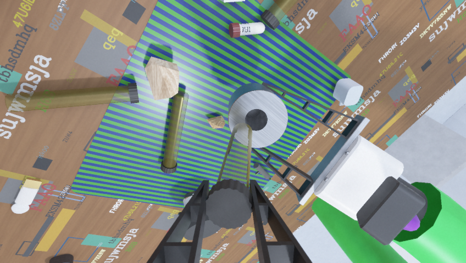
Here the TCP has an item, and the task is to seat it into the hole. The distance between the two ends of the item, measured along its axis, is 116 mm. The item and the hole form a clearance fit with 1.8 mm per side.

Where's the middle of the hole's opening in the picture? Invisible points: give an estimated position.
(256, 120)
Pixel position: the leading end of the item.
(242, 132)
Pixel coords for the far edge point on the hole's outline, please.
(259, 130)
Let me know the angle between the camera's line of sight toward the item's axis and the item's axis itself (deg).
18°
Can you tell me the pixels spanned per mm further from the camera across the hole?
1.0
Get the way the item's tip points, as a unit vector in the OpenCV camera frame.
[0.09, -0.30, 0.95]
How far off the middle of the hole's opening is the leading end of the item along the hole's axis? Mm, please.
Hard to tell from this far: about 1 to 27 mm. A closer look would help.
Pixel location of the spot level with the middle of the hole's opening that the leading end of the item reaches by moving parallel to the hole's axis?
(241, 127)
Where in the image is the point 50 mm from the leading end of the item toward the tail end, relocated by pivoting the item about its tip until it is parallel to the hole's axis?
(245, 152)
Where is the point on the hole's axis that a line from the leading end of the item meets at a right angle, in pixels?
(258, 124)
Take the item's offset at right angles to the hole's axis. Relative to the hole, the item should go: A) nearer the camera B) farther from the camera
A
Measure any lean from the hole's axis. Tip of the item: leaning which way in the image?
Right
